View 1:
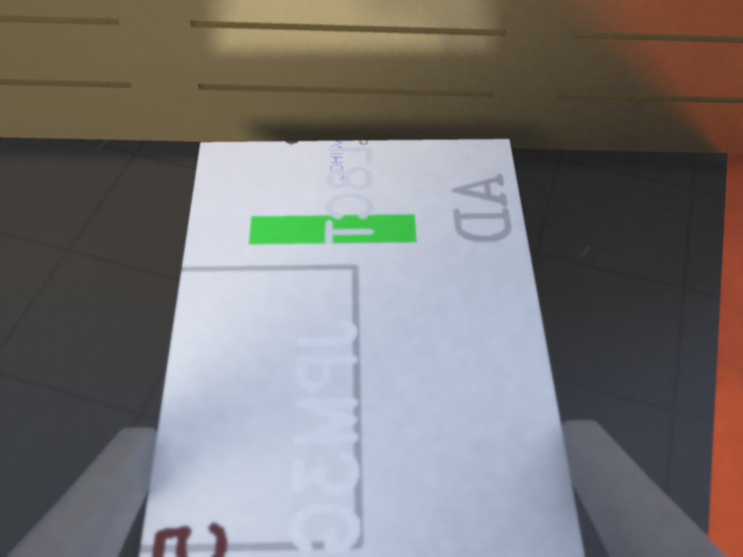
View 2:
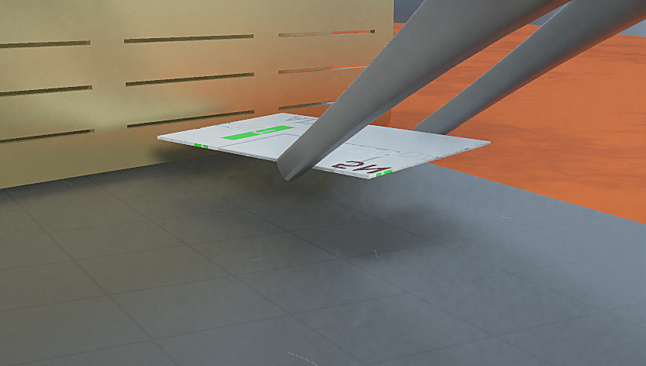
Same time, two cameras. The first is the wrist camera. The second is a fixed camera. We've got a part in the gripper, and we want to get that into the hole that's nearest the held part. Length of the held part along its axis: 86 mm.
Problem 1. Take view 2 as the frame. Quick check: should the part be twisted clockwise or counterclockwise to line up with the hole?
clockwise
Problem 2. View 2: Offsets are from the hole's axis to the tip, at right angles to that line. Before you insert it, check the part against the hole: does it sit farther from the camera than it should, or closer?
Farther
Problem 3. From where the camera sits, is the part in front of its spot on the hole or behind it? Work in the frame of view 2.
behind
